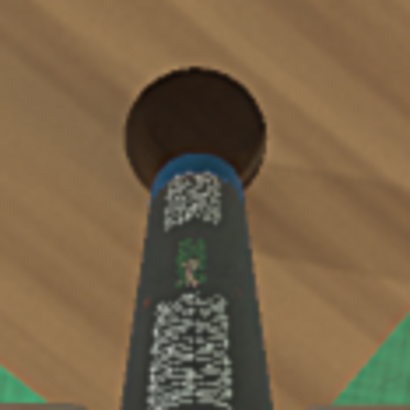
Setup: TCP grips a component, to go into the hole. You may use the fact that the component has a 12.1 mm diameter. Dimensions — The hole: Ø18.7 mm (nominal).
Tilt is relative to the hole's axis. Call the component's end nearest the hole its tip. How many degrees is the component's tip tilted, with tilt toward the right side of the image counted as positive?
-2°
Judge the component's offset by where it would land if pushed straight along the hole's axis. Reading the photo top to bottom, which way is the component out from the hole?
Toward the bottom
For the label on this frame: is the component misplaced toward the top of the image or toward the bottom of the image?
Bottom
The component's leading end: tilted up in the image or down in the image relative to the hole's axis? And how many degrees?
up, 2 degrees
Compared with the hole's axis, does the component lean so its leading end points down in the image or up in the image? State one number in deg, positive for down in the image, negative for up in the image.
-2
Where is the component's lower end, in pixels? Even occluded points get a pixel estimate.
(197, 198)
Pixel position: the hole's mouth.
(195, 138)
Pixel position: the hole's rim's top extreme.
(195, 67)
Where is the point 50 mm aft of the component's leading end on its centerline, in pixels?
(197, 295)
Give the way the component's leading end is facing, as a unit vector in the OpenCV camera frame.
[-0.01, -0.15, 0.99]
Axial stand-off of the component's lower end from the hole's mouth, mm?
Hard to tell when looking along the axis: probably 0 to 19 mm. A side view would settle it.
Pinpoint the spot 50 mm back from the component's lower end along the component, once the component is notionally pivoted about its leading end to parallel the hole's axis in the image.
(180, 283)
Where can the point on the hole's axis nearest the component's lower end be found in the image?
(195, 140)
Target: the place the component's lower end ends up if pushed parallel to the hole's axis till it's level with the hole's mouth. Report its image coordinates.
(197, 196)
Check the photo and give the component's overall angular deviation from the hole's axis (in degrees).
2 degrees
